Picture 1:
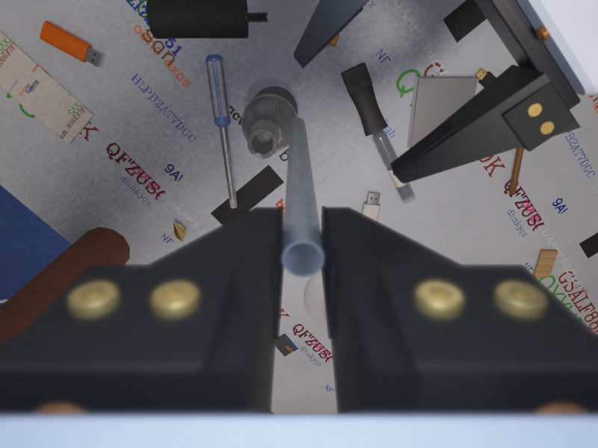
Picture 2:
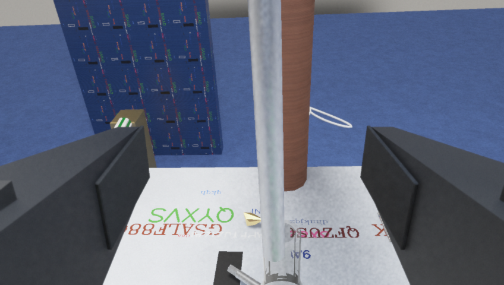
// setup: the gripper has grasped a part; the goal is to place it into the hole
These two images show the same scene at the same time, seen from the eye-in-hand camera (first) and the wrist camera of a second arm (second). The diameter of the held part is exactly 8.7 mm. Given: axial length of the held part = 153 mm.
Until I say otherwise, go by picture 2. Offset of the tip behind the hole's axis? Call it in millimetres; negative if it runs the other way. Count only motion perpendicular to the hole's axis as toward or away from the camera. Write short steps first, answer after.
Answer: Picture 2: tip at (273, 253), hole at (281, 232)
Picture 1: tip at (297, 125), hole at (262, 143)
Let g be the gap along the axis, d the offset away from picture 2's camera, and s the offset to the right in picture 2
s ≈ -3.4 mm
In picture 2 it looks -8.0 mm out along the axis: 0.71 g + 0.71 d + 0.01 s = -8.0
In picture 1 it looks -16.8 mm out along the axis: 0.23 g + 0.86 d - 0.46 s = -16.8
Solving: g = 13.8 mm, d = -25.1 mm
Answer: -25.1

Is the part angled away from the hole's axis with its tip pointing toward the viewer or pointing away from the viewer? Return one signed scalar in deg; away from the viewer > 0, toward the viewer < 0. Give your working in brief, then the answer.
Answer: If it were straight, the part would be seen about 42° from end-on
It's seen about 42° from end-on
Its back end leans 42 - 42 = 0°
Answer: 0

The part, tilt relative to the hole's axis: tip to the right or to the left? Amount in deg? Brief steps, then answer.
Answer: Tip at (273, 253)
50 mm back along its center line: (269, 145)
If it were straight, that would be at (271, 145)
The difference has a component of 1.6 px to the left
At about 3.08 px/mm, that's 1.6 / 3.08 = 0.5 mm
Its back end leans asin(0.5 / 50) = 1° that way, so its tip points to the right
Answer: Right, 1°

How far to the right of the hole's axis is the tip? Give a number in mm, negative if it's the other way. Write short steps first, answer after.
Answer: Tip at (273, 253), hole at (281, 232)
Gap along the axis ≈ 13.6 mm
Pushed straight in, it lands at (274, 276)
Its miss has a component of 7.8 px to the left
Scale that way ≈ 2.26 px/mm
Offset = 7.8 / 2.26 = 3.5 mm
Answer: -3.5
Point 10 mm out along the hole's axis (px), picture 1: (261, 147)
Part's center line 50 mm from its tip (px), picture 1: (298, 145)
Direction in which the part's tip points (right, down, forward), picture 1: [-0.01, -0.41, 0.91]
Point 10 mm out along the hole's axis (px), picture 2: (281, 216)
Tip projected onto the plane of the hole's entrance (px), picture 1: (297, 121)
